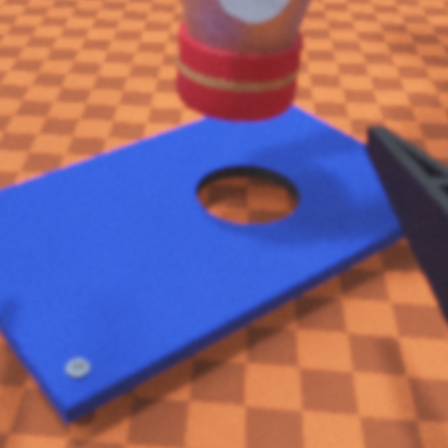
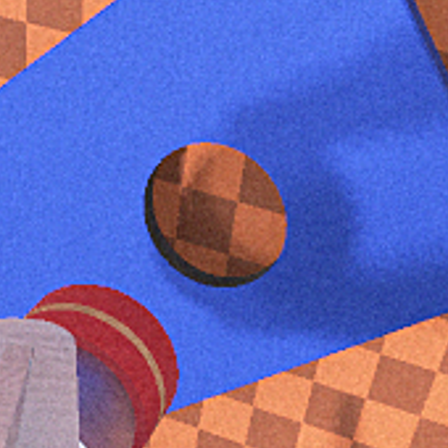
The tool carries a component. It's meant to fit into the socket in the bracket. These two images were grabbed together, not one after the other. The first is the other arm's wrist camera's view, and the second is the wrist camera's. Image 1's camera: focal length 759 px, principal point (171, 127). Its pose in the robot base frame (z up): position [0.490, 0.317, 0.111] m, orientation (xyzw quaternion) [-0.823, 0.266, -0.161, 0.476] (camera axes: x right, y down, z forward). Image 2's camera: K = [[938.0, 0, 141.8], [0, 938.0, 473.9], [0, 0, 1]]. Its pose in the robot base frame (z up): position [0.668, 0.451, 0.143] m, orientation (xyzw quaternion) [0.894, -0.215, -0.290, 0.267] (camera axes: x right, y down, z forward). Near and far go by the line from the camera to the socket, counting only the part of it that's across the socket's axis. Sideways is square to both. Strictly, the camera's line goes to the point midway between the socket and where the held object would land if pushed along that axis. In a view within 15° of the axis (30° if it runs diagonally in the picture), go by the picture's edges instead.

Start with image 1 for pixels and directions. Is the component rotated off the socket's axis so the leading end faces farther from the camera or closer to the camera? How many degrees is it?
1° closer

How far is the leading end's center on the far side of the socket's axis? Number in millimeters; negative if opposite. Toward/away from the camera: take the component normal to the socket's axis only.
-10

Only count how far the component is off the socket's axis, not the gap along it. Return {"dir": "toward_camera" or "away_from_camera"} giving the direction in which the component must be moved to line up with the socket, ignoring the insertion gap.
{"dir": "away_from_camera"}

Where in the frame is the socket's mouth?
(247, 192)

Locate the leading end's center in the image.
(234, 95)

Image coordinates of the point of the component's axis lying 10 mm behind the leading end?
(239, 49)

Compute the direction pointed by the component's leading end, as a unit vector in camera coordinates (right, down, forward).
[-0.05, 0.88, 0.48]

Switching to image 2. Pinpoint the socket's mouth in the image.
(212, 218)

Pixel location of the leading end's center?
(103, 355)

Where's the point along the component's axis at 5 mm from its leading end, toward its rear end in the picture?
(89, 373)

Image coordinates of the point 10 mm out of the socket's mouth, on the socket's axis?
(189, 245)

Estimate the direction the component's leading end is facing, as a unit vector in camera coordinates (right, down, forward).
[0.37, -0.60, 0.71]

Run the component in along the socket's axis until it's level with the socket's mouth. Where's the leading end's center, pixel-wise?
(180, 264)

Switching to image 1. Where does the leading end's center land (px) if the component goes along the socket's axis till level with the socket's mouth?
(227, 216)

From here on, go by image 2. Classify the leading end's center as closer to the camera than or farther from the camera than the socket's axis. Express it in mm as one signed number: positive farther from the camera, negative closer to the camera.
11

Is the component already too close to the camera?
No
